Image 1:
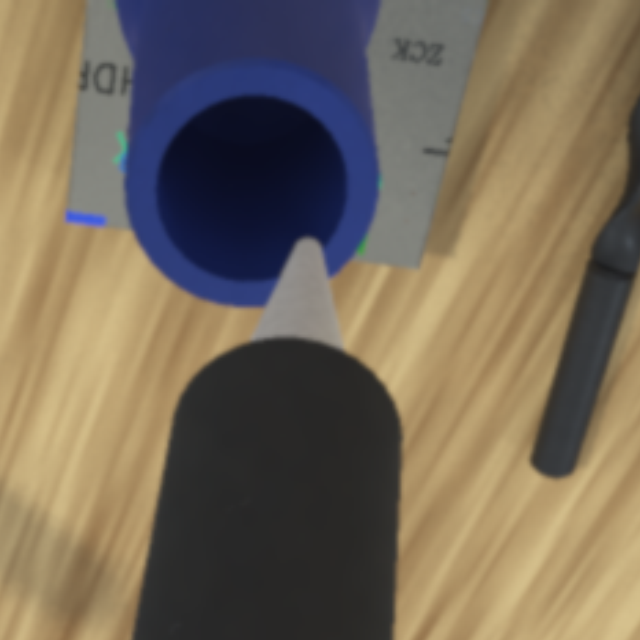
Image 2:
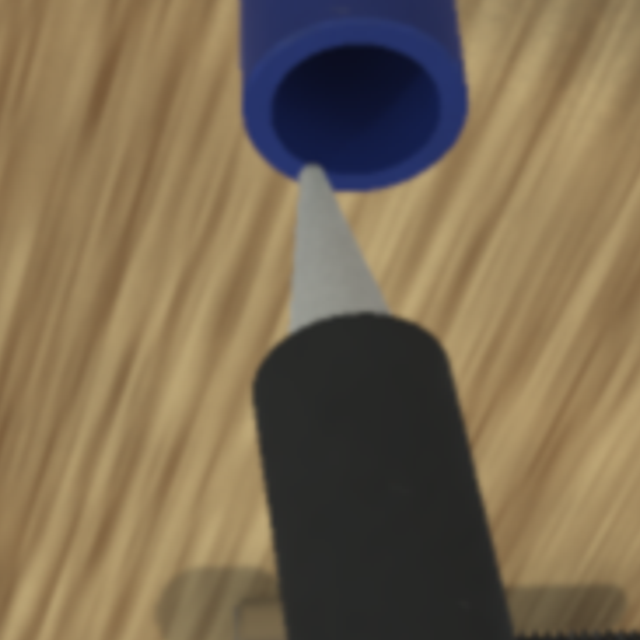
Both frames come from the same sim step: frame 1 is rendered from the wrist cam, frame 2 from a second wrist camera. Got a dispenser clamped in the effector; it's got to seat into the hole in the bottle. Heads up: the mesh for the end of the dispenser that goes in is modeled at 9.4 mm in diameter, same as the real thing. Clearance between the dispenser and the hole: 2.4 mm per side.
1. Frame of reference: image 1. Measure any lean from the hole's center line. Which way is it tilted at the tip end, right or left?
right
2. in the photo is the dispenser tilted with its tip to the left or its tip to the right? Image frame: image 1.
right
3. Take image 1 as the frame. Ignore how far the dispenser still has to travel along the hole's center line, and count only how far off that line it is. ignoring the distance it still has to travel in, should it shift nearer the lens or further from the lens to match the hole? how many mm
nearer the lens, 0.6 mm
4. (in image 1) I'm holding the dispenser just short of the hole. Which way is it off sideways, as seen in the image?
Right.
